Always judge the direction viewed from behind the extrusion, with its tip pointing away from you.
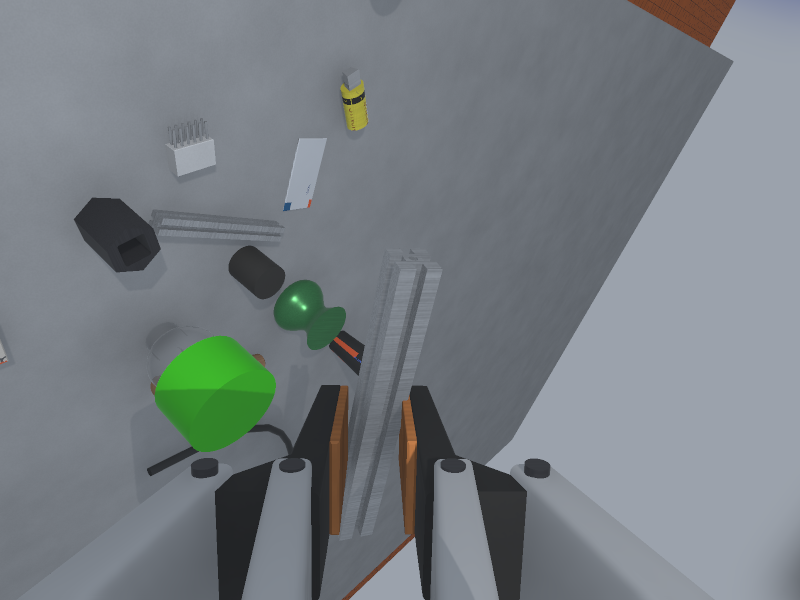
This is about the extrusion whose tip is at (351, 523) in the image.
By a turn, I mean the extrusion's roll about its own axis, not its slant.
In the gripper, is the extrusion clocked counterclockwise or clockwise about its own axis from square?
counterclockwise
